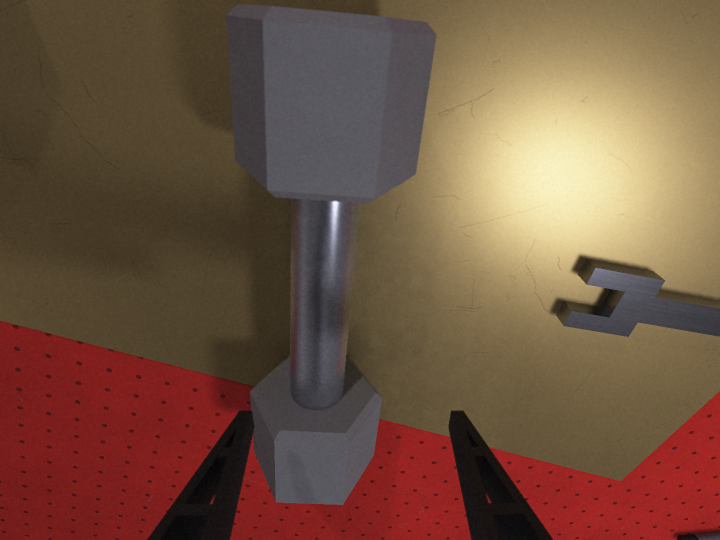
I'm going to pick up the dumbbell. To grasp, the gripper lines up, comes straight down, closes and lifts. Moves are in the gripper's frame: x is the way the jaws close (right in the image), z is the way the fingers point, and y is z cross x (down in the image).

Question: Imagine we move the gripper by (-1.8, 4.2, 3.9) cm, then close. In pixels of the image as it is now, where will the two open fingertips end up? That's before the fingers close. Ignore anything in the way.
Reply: (241, 413) and (383, 413)

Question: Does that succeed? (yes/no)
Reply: no

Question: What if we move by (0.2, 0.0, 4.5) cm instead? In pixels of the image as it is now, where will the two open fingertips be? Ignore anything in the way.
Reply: (281, 331) and (434, 332)

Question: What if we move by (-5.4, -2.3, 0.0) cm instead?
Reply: (61, 365) and (278, 365)

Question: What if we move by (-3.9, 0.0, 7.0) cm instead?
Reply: (200, 297) and (337, 298)

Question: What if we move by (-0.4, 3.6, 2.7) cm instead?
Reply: (266, 426) and (418, 426)
